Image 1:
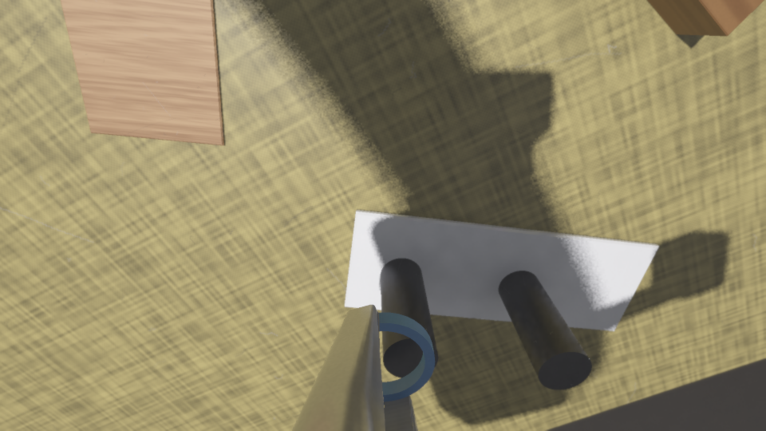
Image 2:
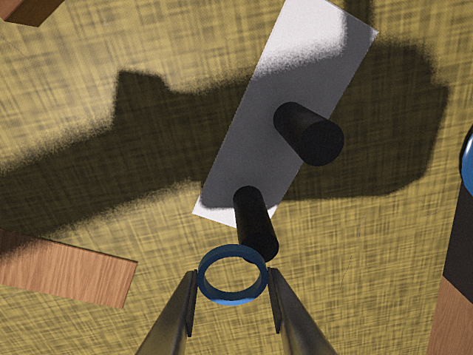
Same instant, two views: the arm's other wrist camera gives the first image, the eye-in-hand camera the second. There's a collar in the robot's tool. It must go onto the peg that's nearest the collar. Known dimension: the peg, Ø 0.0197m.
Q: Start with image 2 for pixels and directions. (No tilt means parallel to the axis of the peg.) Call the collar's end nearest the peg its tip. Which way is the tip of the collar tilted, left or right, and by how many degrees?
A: Right, 2 degrees
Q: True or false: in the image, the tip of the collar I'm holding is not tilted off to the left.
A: True
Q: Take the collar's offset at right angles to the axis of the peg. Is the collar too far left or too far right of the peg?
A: left
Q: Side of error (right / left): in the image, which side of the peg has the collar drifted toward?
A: Left
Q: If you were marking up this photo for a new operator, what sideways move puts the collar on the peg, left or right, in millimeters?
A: Right, 15 mm
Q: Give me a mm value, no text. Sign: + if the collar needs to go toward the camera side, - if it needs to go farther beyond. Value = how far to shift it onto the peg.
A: 4
